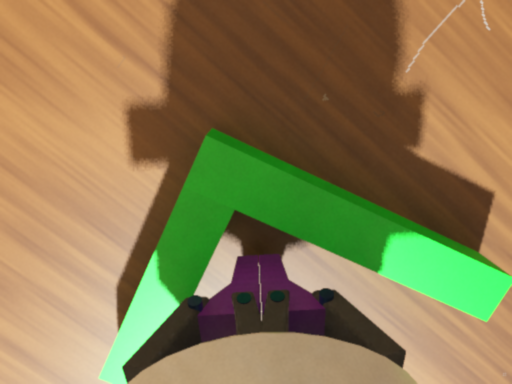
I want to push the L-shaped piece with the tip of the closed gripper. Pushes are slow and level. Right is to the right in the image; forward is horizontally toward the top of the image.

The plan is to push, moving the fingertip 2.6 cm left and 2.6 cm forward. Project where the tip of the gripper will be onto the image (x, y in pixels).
[185, 210]

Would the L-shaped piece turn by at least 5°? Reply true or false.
true

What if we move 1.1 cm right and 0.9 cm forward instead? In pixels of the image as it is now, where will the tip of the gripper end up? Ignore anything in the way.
[289, 255]
